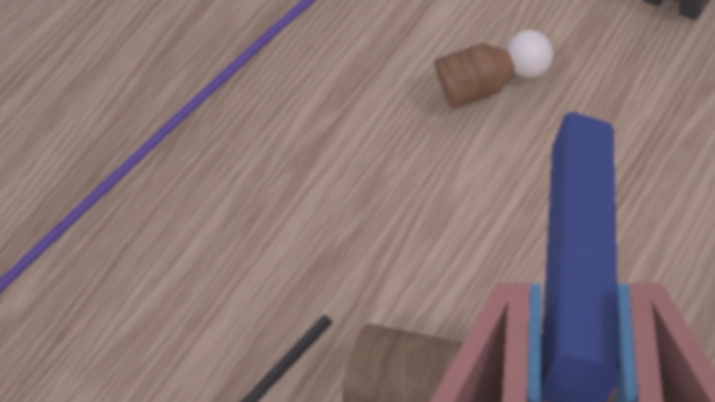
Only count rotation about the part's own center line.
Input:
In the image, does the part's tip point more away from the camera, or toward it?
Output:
away
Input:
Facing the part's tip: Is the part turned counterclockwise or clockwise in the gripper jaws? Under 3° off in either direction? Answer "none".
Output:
counterclockwise
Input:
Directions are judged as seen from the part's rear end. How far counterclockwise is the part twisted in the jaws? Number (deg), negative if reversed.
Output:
-18
